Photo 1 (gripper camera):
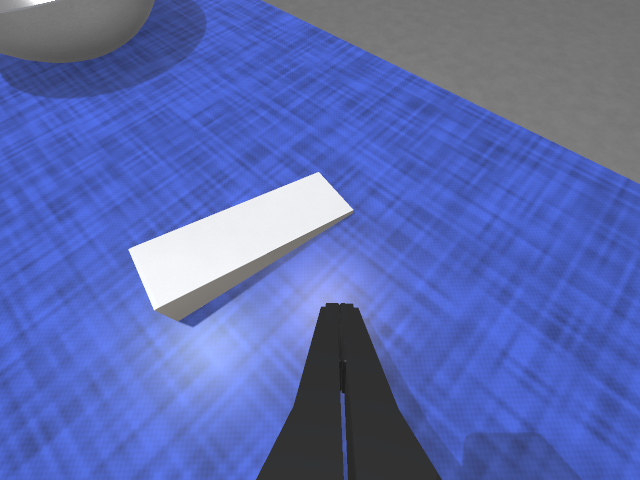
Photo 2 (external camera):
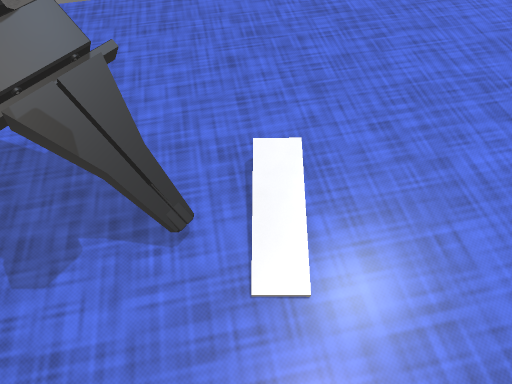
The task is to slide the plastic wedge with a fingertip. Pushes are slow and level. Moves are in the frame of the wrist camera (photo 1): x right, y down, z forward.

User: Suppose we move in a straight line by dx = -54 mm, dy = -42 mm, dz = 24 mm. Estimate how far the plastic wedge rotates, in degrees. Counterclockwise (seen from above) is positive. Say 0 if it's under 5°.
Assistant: 30
